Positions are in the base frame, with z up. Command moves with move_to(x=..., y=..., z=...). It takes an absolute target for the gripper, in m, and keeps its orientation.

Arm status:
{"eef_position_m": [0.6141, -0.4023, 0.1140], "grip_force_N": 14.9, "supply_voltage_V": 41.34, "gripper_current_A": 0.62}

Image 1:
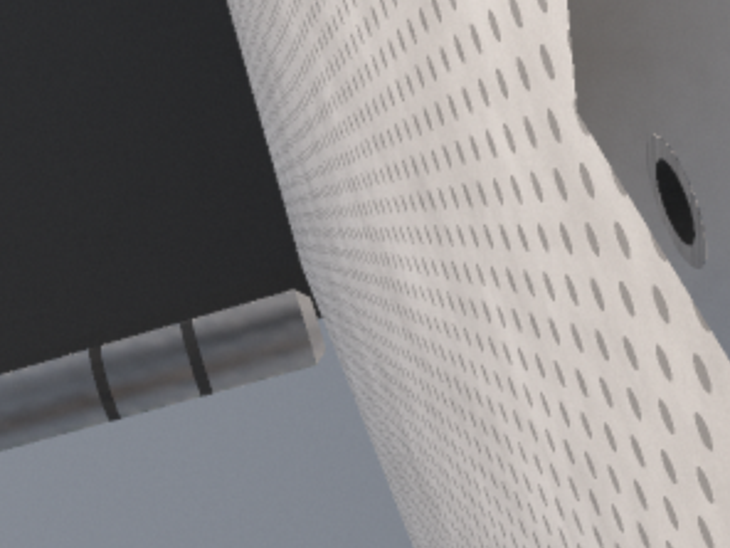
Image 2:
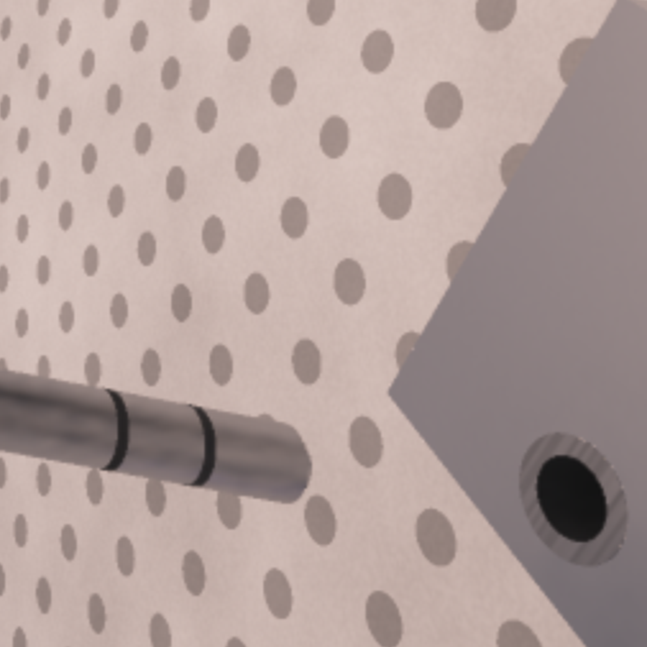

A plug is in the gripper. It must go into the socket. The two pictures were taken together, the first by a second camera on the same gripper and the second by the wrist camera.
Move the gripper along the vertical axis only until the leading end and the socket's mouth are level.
move_to(x=0.6141, y=-0.4023, z=0.0882)
